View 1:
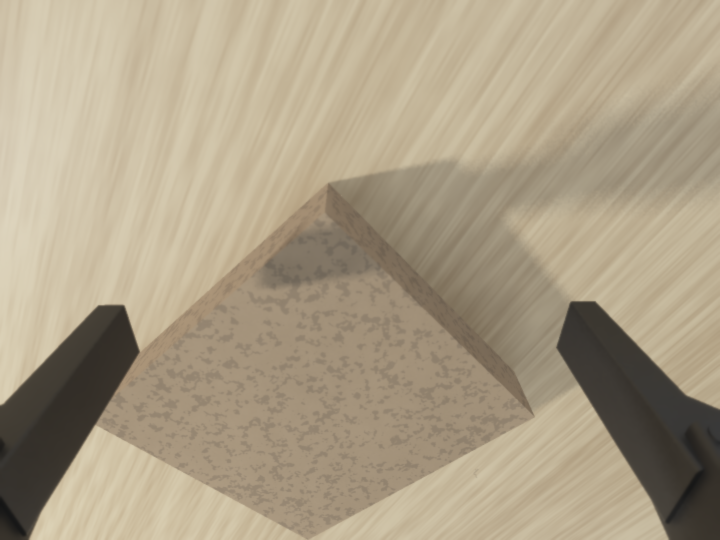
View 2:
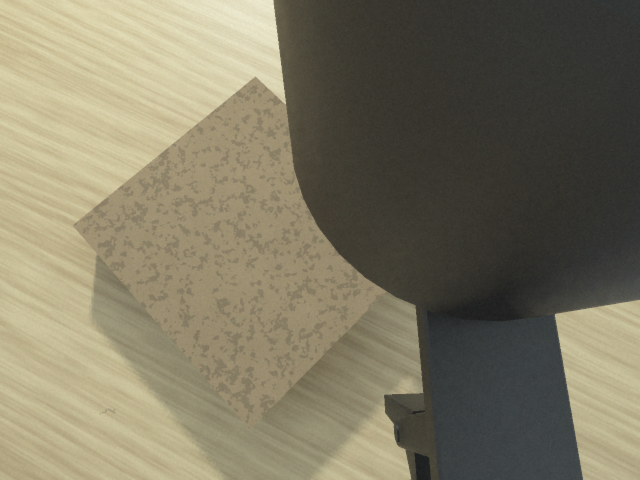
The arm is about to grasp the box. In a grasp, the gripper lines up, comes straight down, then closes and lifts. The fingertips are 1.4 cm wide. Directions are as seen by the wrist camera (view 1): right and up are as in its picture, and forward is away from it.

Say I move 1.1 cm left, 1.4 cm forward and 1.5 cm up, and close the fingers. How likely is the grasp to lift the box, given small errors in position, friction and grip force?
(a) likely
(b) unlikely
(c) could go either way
b

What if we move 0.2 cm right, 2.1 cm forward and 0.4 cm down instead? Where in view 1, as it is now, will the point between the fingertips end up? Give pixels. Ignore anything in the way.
(360, 333)

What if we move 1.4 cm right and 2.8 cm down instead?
(412, 447)

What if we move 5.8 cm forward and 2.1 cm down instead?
(353, 364)
